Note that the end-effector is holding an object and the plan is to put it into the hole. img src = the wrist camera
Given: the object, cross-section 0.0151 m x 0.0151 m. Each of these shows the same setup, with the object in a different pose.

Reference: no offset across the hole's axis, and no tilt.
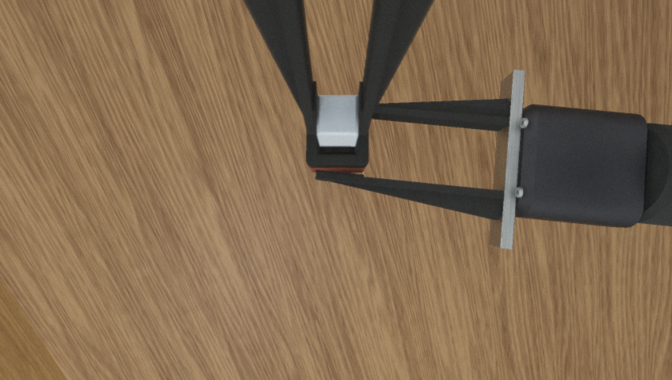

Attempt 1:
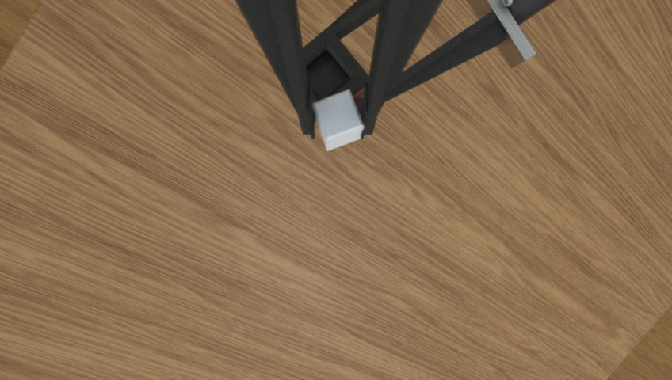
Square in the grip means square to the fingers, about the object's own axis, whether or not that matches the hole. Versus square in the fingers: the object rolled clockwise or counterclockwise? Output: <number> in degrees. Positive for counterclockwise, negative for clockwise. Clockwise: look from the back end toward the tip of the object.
+21

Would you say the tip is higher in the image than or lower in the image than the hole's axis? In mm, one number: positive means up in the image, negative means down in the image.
-24.4

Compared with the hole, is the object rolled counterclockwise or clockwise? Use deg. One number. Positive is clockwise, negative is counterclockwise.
+19

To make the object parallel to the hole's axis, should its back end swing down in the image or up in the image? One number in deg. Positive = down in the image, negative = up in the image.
+6

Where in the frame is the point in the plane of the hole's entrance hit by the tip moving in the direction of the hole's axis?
(337, 129)

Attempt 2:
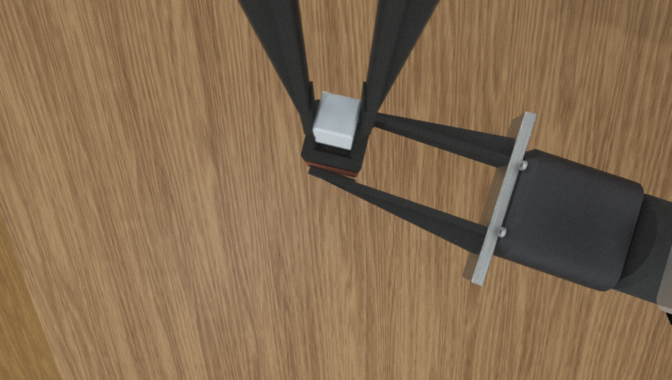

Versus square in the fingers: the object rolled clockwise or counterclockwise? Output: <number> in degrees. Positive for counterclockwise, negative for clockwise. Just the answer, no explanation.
-13

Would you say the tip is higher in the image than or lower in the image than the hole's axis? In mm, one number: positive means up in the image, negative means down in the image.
+0.1

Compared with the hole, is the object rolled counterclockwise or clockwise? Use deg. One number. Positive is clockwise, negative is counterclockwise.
0

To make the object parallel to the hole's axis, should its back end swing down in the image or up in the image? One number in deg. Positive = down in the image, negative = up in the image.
0

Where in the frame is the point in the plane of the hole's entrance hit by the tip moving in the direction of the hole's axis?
(337, 134)

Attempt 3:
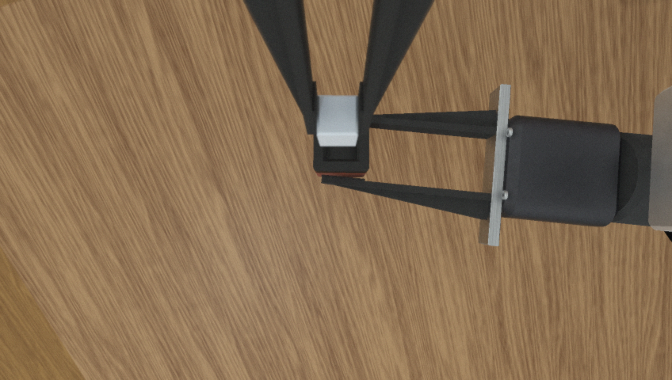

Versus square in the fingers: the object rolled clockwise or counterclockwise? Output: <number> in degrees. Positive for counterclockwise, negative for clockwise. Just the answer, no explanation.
0

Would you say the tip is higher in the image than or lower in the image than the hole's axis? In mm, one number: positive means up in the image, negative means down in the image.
+0.3

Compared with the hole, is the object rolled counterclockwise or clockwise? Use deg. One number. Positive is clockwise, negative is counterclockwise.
0

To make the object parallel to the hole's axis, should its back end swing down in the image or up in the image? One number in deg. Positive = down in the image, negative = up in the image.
0

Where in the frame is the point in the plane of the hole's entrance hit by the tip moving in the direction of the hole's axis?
(338, 142)

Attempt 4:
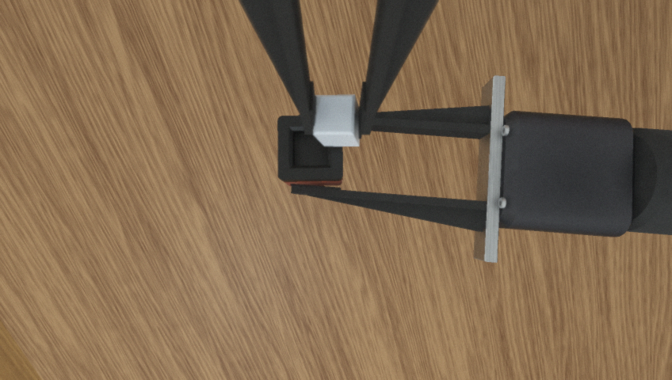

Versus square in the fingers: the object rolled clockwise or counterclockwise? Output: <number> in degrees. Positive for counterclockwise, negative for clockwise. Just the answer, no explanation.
-2

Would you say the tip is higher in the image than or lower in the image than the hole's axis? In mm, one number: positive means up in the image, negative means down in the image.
+6.9

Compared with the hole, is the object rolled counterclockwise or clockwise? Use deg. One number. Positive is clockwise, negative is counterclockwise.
+3

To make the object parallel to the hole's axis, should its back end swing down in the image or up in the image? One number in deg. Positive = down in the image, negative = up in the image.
0

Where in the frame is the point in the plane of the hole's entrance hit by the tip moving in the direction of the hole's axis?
(342, 131)

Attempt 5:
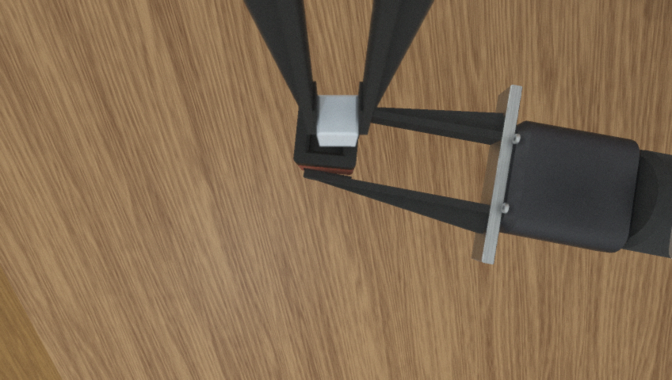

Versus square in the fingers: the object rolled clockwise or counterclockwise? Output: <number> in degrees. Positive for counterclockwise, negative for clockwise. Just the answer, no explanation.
0

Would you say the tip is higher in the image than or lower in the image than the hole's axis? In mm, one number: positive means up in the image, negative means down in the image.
+0.1

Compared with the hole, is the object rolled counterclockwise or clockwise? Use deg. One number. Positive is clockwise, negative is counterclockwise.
-5

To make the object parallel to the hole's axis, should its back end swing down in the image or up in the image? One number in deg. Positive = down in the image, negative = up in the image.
0

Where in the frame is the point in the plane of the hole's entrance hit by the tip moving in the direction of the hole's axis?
(337, 134)

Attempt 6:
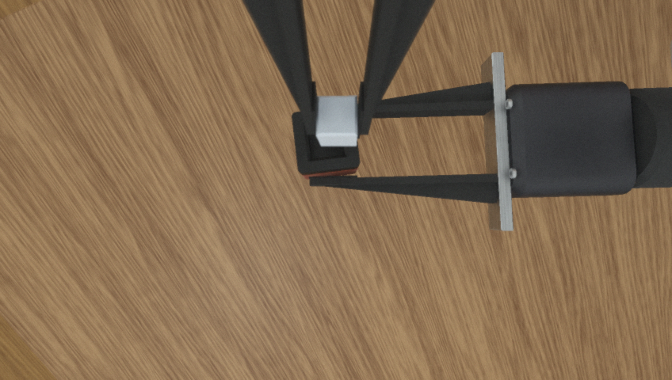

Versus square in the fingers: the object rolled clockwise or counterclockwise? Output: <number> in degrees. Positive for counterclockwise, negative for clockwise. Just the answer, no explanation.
0

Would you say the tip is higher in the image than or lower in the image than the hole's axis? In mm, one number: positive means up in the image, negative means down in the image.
+2.3

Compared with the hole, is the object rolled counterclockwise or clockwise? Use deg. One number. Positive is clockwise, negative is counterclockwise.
+7

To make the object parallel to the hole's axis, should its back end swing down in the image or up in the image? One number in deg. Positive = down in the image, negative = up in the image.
-1

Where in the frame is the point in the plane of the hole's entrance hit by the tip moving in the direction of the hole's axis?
(338, 134)

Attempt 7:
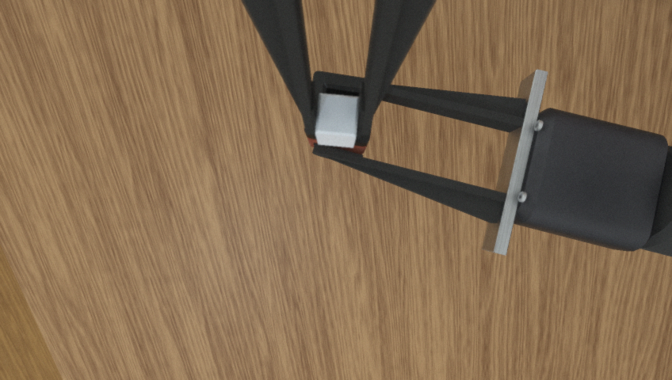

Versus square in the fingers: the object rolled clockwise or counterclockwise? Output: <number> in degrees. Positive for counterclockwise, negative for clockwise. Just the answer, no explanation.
-5

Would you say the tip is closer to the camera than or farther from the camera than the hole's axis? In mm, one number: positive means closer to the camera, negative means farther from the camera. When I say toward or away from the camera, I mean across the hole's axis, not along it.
+10.3

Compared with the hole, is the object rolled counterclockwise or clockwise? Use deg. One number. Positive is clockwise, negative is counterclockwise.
-4

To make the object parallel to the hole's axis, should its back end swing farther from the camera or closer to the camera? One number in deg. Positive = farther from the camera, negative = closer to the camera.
0

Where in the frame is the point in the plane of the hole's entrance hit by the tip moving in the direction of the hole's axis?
(337, 129)
